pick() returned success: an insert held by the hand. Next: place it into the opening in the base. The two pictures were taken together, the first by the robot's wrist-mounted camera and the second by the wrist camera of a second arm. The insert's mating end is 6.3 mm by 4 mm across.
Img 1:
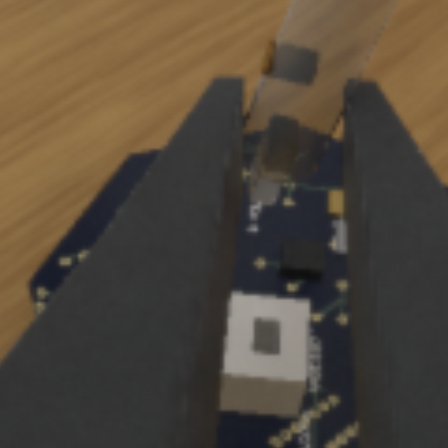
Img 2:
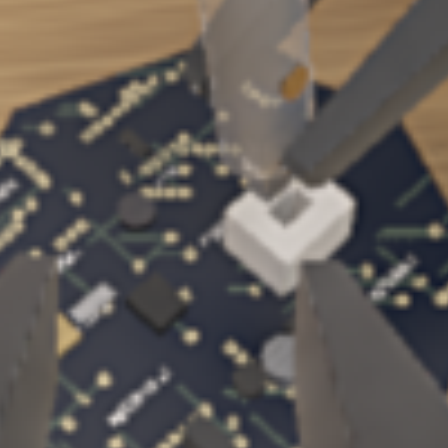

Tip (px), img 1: [259, 191]
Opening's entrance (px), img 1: [267, 336]
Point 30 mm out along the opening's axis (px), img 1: [291, 215]
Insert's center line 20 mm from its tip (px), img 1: [300, 99]
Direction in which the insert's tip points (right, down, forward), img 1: [-0.30, 0.66, 0.69]
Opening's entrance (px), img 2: [290, 206]
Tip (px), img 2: [272, 189]
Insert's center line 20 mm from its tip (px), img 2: [262, 92]
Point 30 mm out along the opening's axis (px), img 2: [304, 97]
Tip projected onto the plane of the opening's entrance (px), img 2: [264, 264]
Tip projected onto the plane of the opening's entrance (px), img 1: [244, 281]

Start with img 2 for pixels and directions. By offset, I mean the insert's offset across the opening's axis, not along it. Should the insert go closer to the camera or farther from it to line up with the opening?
Farther

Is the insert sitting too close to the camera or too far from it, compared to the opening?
Too close

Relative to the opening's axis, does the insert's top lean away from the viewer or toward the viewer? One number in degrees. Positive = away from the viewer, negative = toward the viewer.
7

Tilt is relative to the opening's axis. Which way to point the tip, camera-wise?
Away from the camera.

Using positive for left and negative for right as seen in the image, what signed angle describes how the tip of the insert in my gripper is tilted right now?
-7°

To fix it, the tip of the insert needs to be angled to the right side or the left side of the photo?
It needs to be angled to the left side.

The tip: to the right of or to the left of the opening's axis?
Left

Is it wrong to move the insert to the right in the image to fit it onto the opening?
No

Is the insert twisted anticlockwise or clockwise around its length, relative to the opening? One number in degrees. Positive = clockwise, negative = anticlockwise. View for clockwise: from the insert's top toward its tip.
-1

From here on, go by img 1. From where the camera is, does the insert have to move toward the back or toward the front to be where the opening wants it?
front

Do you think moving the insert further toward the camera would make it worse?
No
